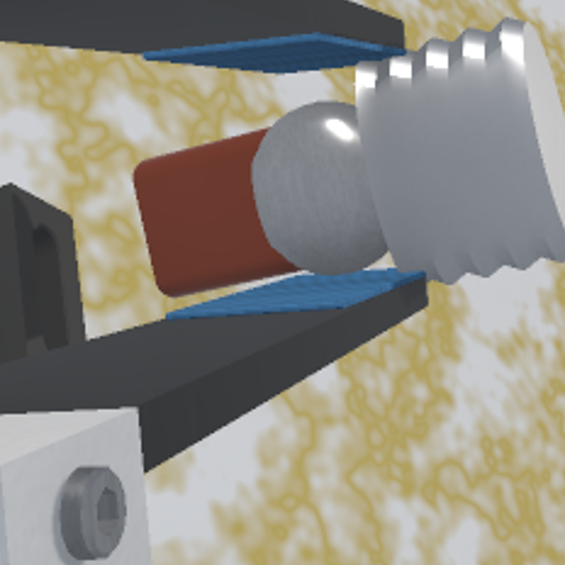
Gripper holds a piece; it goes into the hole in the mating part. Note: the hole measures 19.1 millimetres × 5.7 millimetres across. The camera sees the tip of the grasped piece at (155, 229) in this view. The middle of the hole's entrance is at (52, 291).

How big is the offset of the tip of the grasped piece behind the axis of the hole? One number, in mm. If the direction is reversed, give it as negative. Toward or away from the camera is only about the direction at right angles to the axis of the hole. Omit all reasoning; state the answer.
7
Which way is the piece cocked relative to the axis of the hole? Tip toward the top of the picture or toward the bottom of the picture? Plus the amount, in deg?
Up, 7°
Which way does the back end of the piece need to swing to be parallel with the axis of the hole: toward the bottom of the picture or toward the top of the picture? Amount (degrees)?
Up, 7°
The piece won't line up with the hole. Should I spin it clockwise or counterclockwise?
Spin it 23° clockwise.
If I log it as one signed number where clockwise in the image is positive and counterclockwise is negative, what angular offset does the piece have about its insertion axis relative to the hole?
-23°
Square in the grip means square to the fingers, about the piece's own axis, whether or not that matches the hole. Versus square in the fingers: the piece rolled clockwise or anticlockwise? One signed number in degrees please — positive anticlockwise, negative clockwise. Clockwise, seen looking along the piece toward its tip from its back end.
2
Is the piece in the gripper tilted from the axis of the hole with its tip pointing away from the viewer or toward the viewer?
Away
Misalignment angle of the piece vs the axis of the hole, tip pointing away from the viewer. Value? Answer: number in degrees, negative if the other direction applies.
9
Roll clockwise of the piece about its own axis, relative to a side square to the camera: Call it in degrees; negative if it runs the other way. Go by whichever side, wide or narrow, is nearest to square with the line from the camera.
1
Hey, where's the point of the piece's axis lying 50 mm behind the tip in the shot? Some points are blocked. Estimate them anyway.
(500, 148)
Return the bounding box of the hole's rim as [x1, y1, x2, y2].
[34, 225, 70, 360]
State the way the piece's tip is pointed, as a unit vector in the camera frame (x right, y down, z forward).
[-0.90, 0.21, 0.38]
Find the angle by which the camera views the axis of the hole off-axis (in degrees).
61°
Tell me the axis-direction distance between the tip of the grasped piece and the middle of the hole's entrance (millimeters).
13 mm
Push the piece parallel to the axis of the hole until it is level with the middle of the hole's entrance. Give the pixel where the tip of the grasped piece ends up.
(69, 263)
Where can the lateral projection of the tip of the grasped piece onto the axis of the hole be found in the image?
(140, 257)
